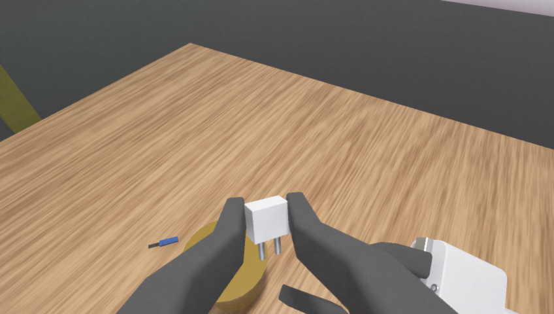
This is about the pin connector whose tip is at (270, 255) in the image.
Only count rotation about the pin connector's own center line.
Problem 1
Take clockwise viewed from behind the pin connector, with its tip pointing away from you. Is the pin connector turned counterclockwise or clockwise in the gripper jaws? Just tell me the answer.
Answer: Counterclockwise

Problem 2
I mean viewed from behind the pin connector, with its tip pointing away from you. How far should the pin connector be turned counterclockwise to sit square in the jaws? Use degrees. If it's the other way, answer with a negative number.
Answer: -24

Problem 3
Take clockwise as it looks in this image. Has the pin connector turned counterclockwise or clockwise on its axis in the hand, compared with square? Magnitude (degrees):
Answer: Counterclockwise, 24 degrees

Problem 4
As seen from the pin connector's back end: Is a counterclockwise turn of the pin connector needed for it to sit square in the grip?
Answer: No
